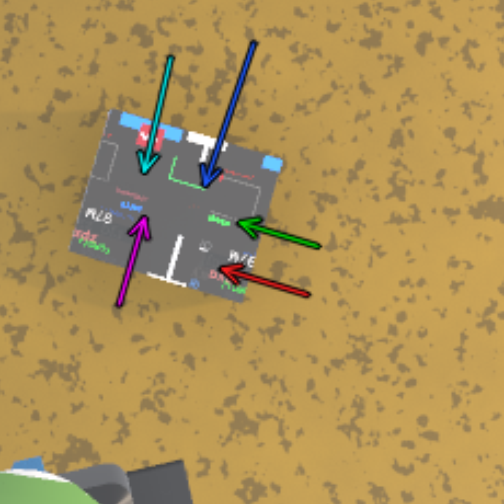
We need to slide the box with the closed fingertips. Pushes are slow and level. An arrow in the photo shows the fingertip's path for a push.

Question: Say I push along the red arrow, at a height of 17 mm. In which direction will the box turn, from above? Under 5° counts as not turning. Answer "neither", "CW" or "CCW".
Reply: CW

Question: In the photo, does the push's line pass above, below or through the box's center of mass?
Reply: Below it

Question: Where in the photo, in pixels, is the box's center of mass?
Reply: (173, 204)

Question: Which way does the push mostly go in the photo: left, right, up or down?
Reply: left
